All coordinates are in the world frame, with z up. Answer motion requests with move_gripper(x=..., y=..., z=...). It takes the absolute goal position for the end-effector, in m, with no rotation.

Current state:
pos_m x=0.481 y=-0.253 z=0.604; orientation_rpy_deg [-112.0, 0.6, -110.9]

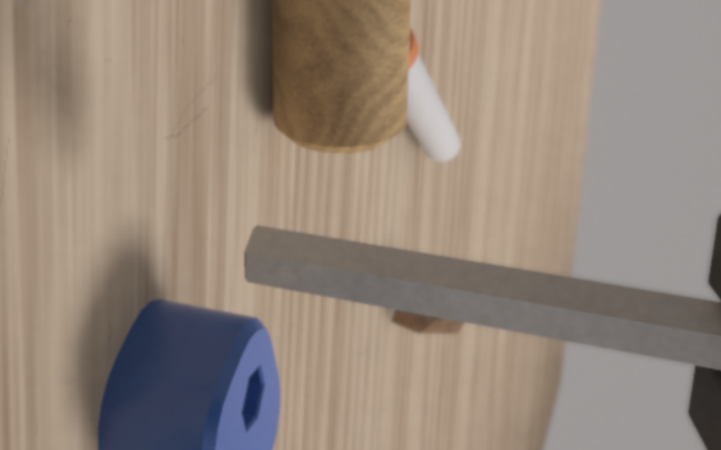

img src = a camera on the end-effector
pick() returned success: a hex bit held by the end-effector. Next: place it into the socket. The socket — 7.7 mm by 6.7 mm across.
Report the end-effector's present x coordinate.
0.481

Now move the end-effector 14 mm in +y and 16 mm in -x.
move_gripper(x=0.465, y=-0.239, z=0.604)
